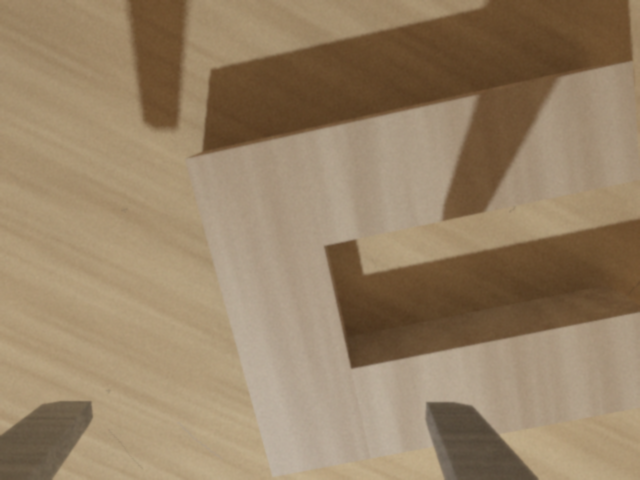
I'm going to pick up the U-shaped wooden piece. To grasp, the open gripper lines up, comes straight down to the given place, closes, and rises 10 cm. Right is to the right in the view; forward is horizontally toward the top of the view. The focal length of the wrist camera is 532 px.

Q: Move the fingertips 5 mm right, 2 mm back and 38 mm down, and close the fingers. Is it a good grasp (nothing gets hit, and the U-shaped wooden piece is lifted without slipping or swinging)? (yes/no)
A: no

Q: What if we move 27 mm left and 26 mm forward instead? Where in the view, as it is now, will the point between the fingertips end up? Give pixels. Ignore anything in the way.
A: [95, 270]

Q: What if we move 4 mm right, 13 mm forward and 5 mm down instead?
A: [283, 331]

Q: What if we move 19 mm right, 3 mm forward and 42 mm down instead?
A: [351, 307]
